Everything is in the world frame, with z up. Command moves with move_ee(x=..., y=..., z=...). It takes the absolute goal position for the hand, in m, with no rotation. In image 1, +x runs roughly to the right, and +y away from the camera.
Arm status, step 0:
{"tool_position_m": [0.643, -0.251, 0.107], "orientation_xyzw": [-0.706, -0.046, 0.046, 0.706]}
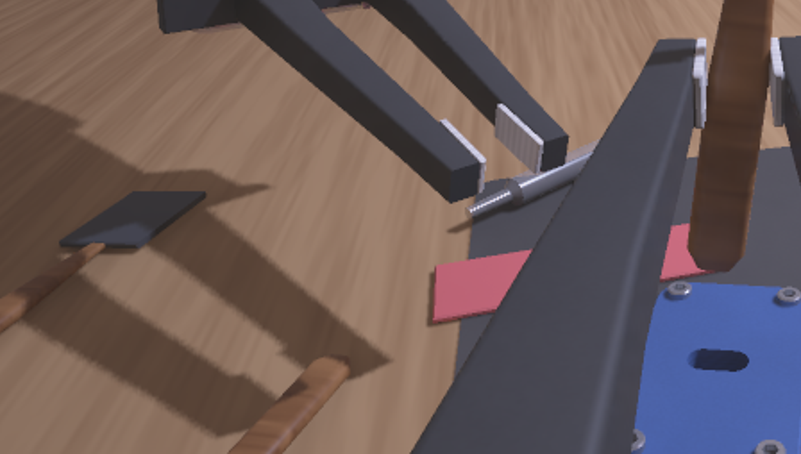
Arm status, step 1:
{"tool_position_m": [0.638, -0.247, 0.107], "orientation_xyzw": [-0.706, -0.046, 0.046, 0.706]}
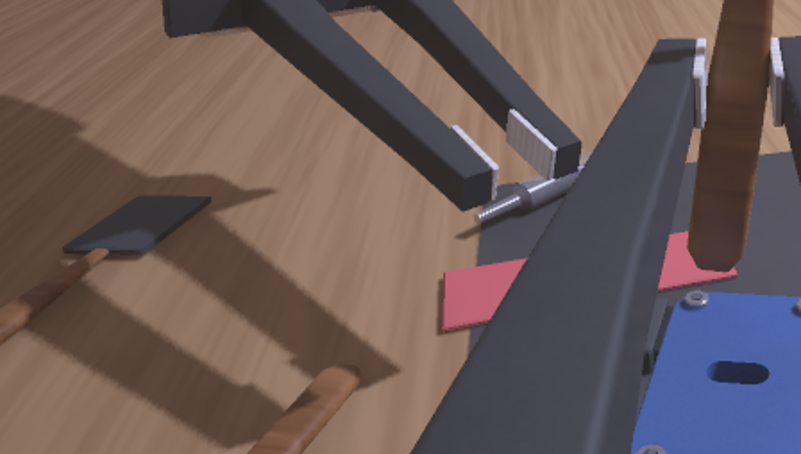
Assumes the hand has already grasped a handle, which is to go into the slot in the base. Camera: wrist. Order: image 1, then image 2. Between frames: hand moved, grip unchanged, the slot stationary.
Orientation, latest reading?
[-0.706, -0.046, 0.046, 0.706]
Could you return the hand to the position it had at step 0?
move_ee(x=0.643, y=-0.251, z=0.107)
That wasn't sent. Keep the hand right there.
move_ee(x=0.638, y=-0.247, z=0.107)
